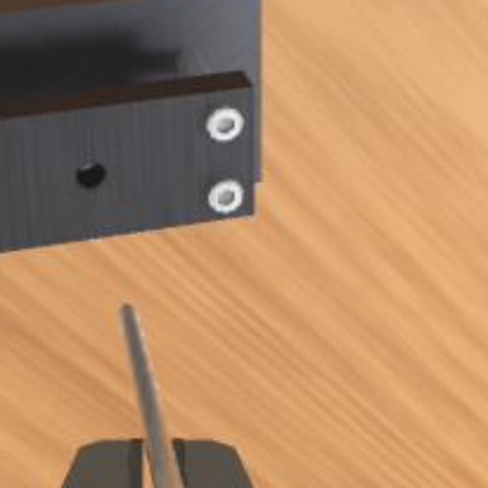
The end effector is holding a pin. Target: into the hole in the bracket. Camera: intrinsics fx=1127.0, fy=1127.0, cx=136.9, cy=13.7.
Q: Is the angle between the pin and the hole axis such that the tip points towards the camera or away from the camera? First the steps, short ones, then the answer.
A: If it were straight, the pin would be seen about 38° from end-on
It's seen about 21° from end-on
Its back end leans 38 - 21 = 17° towards the camera, so its tip points away from the camera
Final answer: Away

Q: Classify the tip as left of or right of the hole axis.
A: Left

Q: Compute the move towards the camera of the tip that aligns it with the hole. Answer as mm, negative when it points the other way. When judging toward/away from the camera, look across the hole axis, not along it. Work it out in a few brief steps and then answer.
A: Tip at (125, 304), hole at (90, 177)
Gap along the axis ≈ 31.2 mm
Pushed straight in, it lands at (90, 191)
Its miss has a component of 13.3 px away from the camera
Scale that way ≈ 5.18 px/mm
Offset = 13.3 / 5.18 = 2.6 mm
Final answer: 2.6

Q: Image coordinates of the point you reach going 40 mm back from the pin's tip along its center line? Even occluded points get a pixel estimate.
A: (156, 438)

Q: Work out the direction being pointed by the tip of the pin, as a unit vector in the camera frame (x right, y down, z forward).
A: [-0.09, -0.10, 0.99]

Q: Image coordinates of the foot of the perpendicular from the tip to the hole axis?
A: (125, 288)
